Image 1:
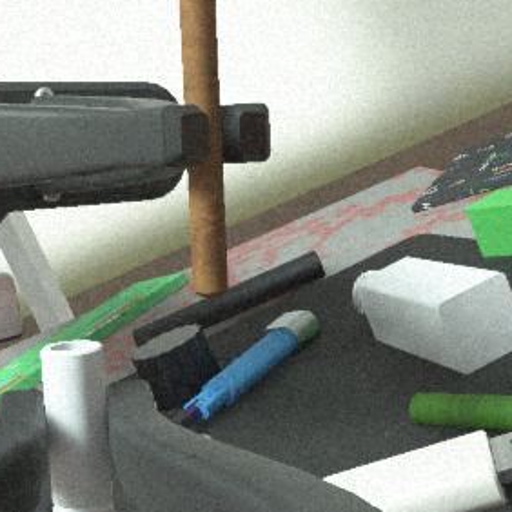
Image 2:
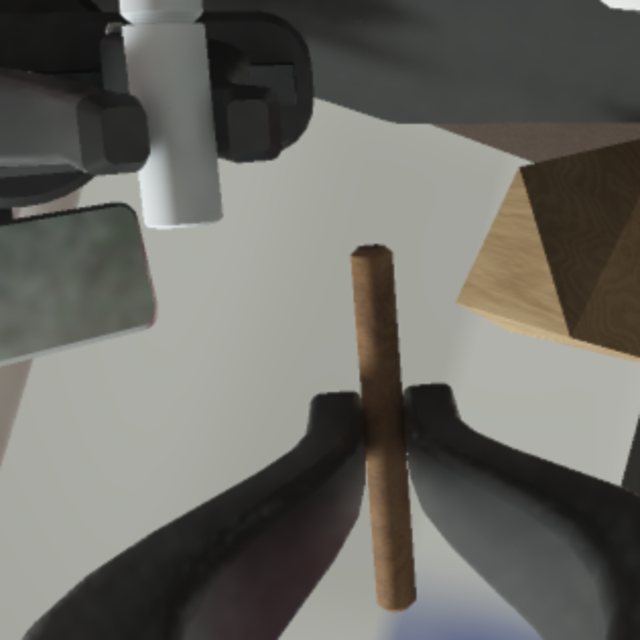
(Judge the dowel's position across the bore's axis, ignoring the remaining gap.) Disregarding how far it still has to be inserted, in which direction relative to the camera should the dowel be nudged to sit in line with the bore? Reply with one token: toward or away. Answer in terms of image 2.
toward
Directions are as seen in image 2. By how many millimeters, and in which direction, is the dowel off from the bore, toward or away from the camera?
2.9 mm away from the camera
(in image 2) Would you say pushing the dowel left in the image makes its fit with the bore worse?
No
